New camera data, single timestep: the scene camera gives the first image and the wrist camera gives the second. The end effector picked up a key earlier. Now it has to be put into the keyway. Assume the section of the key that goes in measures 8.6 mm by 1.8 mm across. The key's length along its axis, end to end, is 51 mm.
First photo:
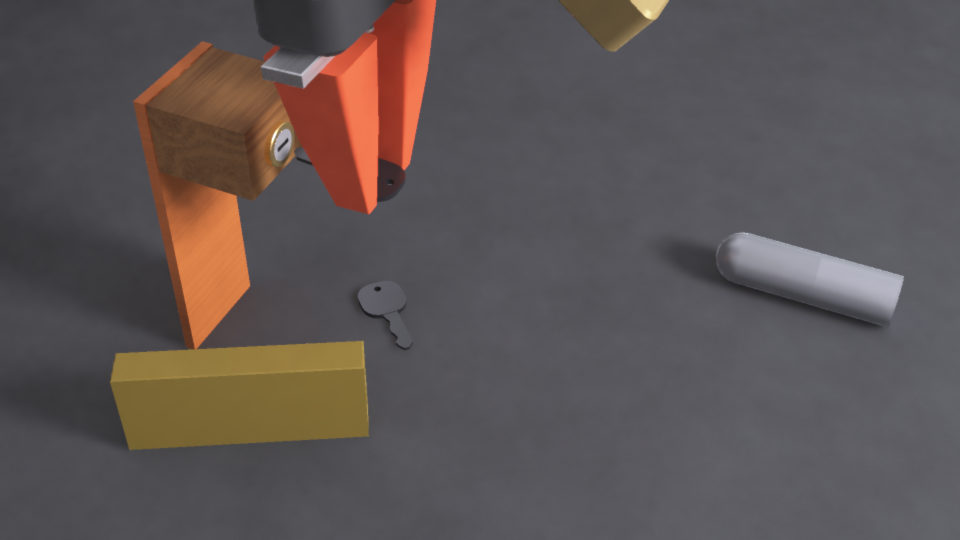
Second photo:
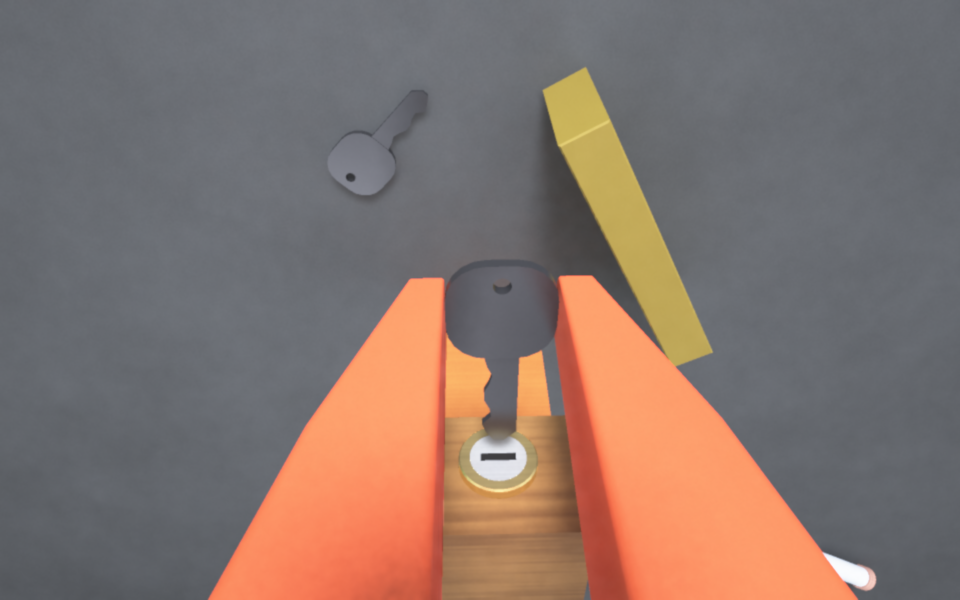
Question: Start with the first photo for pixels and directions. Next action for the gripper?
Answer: Tilt the key's back end 3° toward the top of the picture and 2° toward the viewer, pivoting on its leading end. Shift the key 0.9 mm toward the top of the picture and 0.7 mm toward the viewer. Then push it straight in.
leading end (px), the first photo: (295, 150)
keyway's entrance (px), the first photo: (282, 144)
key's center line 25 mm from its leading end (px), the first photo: (345, 168)
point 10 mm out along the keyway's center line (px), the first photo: (302, 150)
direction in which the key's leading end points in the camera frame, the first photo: [-0.91, -0.34, 0.24]
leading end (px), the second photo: (498, 437)
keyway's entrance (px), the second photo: (498, 456)
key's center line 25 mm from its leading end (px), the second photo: (500, 361)
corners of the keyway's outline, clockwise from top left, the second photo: (480, 453), (515, 452), (516, 460), (480, 460)
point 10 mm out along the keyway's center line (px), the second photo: (498, 431)
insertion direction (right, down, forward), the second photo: [0.00, 0.78, 0.62]
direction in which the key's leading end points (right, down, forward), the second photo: [0.00, 0.82, 0.57]
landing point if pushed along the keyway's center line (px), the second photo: (498, 453)
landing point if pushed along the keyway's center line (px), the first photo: (283, 147)
